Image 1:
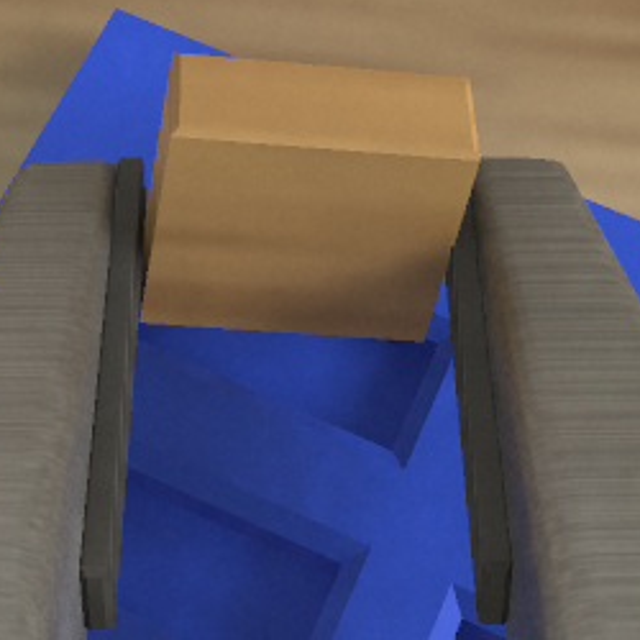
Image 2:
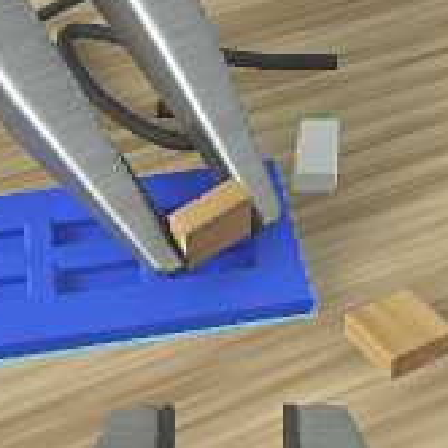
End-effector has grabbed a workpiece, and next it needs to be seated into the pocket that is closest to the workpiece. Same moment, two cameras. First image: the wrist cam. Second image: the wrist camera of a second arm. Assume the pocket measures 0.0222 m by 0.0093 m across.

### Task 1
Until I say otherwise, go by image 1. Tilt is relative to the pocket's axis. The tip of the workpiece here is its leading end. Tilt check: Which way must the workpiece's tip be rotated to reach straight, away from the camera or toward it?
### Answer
The tip must be rotated 14° away from the camera.

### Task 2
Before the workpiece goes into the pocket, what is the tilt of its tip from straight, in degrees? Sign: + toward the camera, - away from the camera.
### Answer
+14°

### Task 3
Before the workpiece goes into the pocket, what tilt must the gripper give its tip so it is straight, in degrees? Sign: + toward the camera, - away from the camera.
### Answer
-14°

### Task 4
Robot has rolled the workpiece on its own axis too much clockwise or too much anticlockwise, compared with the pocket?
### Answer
anticlockwise

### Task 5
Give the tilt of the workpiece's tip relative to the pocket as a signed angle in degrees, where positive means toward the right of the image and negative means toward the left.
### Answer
-6°
